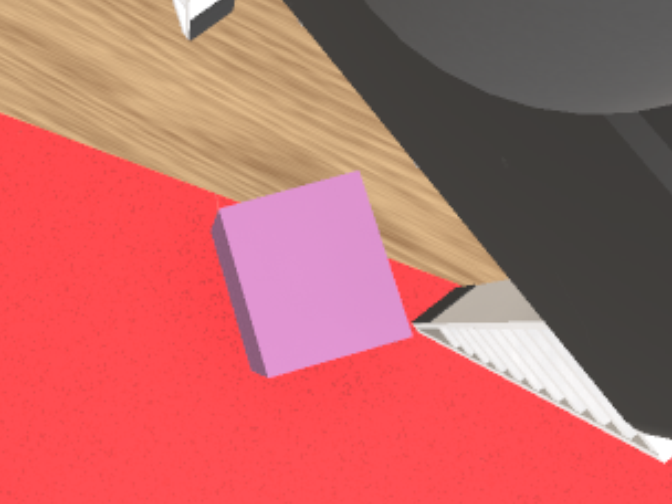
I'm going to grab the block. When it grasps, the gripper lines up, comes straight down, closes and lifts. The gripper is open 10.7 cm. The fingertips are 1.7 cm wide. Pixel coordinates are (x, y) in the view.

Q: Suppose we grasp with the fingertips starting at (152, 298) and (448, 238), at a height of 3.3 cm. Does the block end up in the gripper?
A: Yes
